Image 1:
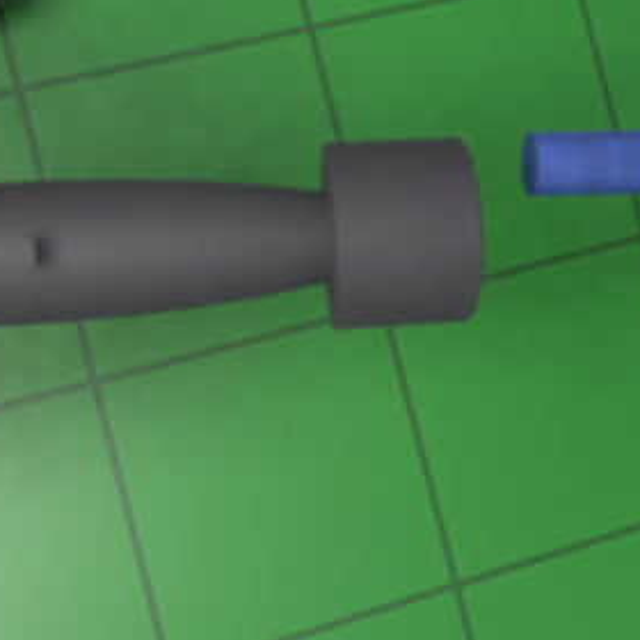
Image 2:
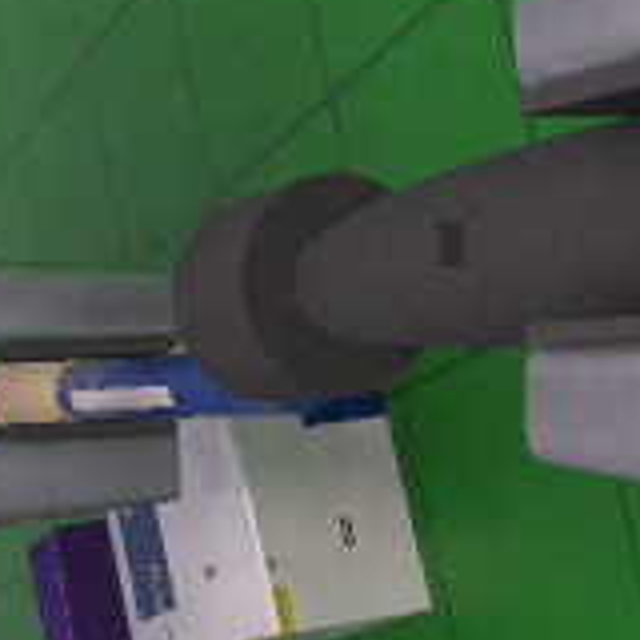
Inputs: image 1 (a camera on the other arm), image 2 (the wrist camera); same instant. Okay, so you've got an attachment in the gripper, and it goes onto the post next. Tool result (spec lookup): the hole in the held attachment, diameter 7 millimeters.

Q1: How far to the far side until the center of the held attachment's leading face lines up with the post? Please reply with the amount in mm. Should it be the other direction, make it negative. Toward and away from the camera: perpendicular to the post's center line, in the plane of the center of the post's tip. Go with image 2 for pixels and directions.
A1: 7
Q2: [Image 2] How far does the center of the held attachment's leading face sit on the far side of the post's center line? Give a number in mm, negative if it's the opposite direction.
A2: -7
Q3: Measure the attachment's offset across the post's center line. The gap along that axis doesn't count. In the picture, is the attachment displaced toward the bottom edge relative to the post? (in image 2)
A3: No
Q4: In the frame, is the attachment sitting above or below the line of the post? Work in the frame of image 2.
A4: Above
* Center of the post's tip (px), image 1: [529, 164]
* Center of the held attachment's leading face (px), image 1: [462, 229]
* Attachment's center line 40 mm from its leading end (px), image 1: [22, 253]
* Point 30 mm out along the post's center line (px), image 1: [232, 170]
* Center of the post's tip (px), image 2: [299, 378]
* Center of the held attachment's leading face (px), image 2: [264, 299]
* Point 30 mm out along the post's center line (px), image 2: [498, 365]
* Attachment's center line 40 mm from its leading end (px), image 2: [564, 238]
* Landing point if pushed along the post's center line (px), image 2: [217, 306]
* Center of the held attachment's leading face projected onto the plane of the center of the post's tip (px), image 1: [552, 227]
